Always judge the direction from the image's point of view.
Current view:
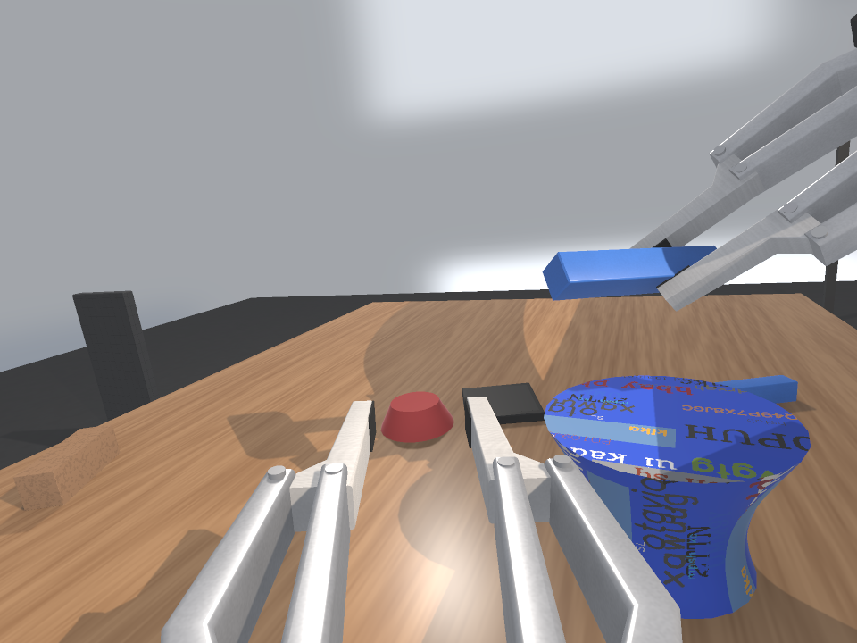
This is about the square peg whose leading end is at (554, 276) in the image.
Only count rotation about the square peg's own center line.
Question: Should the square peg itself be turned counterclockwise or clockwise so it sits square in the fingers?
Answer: Counterclockwise
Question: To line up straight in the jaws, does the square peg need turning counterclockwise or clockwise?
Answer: Counterclockwise
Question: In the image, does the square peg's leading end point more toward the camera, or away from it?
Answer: Toward
